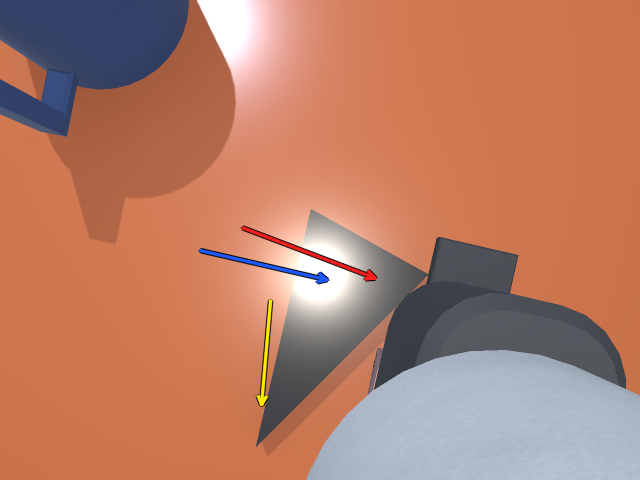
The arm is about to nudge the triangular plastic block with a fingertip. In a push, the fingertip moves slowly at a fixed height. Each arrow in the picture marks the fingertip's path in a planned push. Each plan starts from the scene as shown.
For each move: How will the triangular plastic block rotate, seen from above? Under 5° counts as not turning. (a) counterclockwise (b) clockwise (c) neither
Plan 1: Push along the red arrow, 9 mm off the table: b
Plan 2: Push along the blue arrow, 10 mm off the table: b
